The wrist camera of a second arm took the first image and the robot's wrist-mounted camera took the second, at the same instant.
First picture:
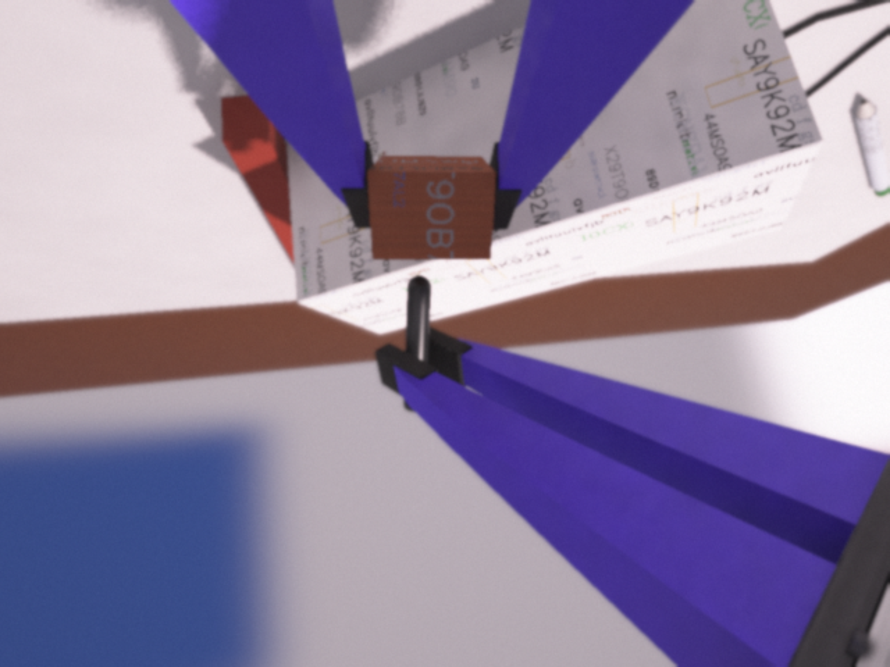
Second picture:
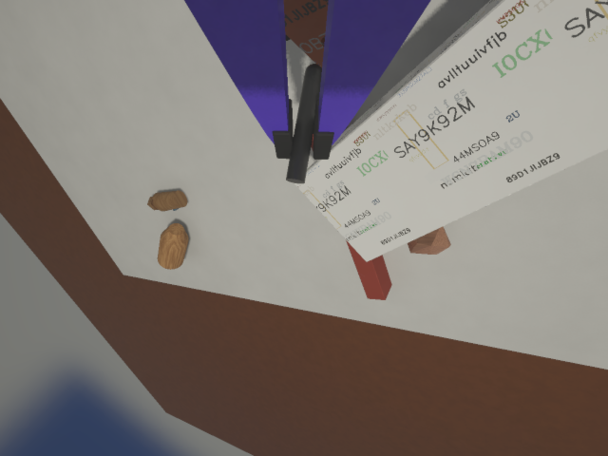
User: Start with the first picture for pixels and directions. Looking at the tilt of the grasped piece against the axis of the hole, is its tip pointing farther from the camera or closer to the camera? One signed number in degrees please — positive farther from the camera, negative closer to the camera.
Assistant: -5
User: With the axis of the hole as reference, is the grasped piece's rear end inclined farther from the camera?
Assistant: Yes
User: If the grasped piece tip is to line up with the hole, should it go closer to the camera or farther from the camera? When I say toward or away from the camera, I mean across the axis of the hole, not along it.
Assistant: Farther
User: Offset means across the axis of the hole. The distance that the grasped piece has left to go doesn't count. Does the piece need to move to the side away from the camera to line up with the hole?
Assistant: Yes
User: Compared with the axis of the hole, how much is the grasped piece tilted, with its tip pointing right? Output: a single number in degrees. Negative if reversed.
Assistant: 3
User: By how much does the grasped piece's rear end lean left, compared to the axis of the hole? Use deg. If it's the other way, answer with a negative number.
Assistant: 3
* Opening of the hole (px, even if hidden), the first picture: (430, 235)
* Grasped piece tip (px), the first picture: (419, 276)
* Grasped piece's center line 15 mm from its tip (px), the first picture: (417, 323)
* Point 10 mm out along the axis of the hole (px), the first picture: (430, 270)
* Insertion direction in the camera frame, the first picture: [0.01, -0.91, -0.41]
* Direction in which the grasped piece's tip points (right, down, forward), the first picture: [0.06, -0.87, -0.49]
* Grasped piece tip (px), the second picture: (315, 65)
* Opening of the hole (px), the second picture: (331, 43)
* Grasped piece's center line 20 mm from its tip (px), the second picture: (306, 116)
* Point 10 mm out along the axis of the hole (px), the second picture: (326, 66)
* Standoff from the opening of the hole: 11 mm
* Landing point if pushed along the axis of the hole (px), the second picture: (320, 40)
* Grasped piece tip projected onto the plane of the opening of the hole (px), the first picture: (419, 238)
